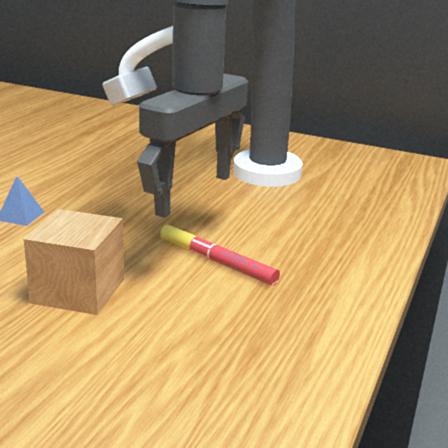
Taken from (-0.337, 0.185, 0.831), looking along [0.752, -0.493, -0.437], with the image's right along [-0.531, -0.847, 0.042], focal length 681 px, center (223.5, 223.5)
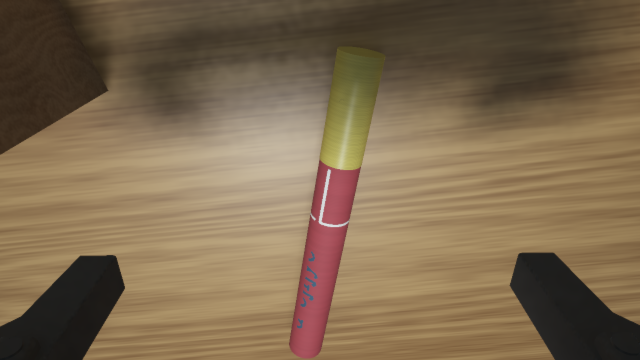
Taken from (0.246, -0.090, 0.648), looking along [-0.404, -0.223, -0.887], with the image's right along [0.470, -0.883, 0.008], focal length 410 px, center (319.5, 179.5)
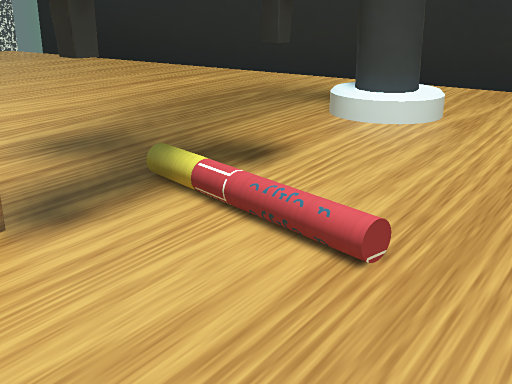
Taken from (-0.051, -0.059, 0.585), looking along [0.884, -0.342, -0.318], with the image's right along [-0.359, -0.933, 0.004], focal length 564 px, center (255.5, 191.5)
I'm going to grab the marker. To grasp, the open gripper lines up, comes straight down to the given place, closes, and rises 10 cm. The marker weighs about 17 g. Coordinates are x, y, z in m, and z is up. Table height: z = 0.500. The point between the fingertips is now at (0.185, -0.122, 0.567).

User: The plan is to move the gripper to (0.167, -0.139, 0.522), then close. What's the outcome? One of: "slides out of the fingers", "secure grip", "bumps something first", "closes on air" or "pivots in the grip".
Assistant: closes on air
